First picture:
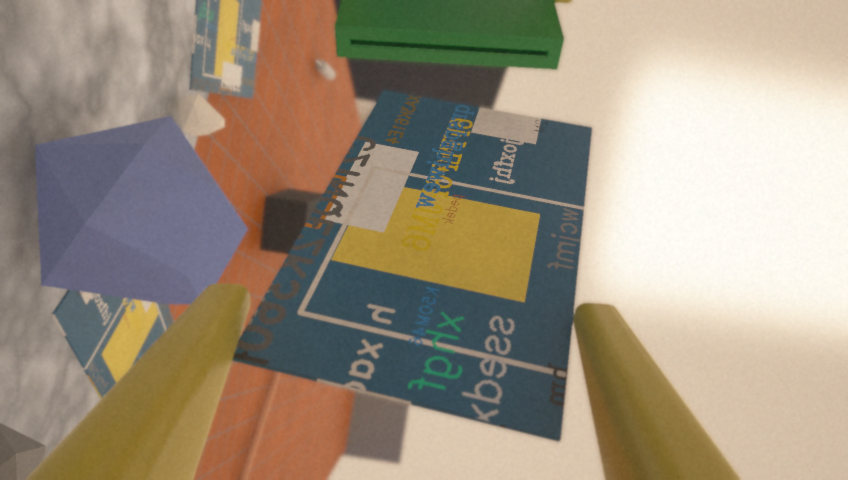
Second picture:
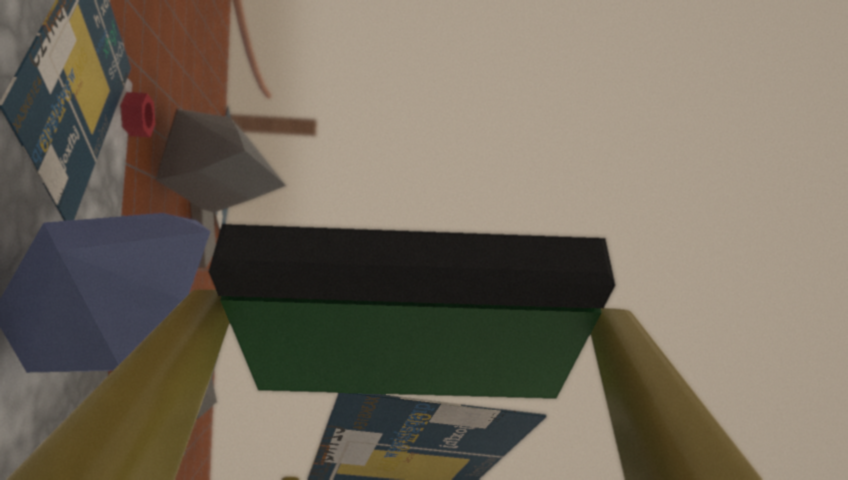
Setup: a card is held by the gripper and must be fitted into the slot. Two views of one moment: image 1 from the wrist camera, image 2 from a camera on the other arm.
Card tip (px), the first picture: (485, 109)
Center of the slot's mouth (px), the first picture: (448, 48)
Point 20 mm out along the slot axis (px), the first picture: (448, 87)
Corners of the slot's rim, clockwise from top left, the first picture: (353, 40), (543, 52), (542, 56), (353, 45)
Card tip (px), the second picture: (446, 403)
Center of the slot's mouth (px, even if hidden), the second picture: (409, 375)
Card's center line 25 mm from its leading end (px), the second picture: (421, 438)
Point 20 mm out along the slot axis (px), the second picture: (407, 411)
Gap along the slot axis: 23 mm
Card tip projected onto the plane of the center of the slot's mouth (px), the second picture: (454, 360)
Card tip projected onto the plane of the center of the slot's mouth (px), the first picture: (482, 63)
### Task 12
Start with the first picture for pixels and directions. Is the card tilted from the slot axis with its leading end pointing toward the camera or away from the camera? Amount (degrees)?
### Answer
Away, 2°
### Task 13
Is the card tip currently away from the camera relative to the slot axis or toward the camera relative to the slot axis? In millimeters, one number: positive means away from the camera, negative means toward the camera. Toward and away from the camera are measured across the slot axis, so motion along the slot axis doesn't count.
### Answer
+5
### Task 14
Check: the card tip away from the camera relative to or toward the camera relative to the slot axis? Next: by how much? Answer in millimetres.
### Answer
Away, 5 mm
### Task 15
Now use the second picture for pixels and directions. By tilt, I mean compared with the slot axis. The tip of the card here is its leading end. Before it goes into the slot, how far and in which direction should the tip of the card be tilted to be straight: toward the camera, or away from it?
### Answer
2° toward the camera
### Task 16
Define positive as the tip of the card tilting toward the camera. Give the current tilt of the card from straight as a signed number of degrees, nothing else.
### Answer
-2
